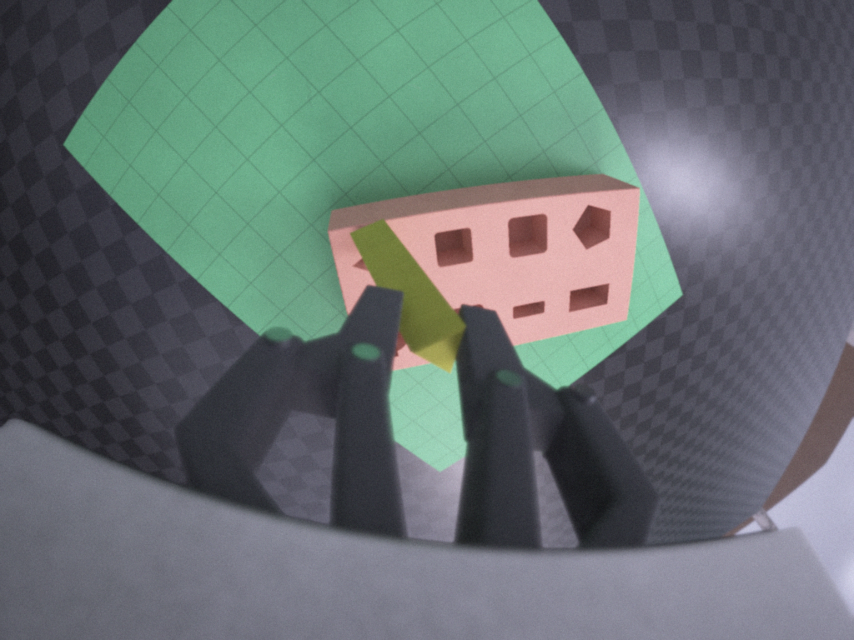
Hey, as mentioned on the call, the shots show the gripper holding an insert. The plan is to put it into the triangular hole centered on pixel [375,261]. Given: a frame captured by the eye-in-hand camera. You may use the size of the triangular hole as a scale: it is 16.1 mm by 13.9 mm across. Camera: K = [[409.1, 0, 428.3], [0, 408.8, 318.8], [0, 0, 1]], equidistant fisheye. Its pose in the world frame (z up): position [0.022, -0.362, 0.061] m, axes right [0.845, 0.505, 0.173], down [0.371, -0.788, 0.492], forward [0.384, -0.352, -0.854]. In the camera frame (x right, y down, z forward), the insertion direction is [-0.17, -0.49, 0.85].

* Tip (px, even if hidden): (369, 234)
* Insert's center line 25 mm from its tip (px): (386, 261)
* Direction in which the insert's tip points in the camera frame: [-0.34, -0.53, 0.78]
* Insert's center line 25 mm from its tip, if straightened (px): (372, 257)
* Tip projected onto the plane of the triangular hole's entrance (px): (369, 233)
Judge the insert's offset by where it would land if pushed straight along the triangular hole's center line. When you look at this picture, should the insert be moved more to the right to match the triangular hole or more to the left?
right
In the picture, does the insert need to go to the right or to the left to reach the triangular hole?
It needs to go to the right.
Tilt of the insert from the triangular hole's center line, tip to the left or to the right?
Left
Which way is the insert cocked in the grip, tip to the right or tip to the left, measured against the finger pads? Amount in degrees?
21° left
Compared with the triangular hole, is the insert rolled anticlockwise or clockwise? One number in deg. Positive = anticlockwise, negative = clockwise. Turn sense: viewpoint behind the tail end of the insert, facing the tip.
-20
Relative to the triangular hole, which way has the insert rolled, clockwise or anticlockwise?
Clockwise
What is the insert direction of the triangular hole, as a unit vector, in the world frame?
[0.00, 0.00, -1.00]
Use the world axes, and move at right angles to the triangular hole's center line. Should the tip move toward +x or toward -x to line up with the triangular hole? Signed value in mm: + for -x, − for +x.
-7.4
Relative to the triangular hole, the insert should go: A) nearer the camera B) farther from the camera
B
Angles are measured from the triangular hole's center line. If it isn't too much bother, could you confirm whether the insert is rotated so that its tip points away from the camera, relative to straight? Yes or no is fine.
No
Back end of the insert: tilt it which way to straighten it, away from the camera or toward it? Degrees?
Toward the camera, 5°
